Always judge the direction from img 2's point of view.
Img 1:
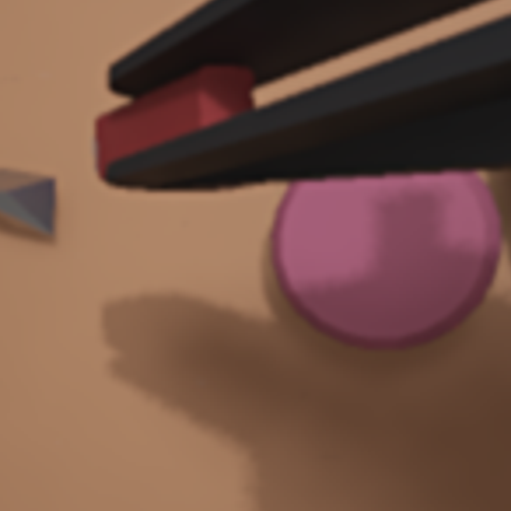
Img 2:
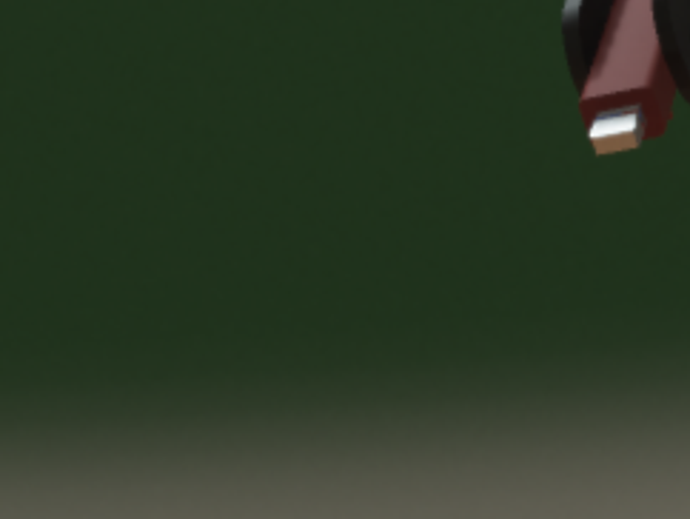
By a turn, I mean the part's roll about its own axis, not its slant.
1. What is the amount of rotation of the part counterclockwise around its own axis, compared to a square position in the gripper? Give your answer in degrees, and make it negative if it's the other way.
-5
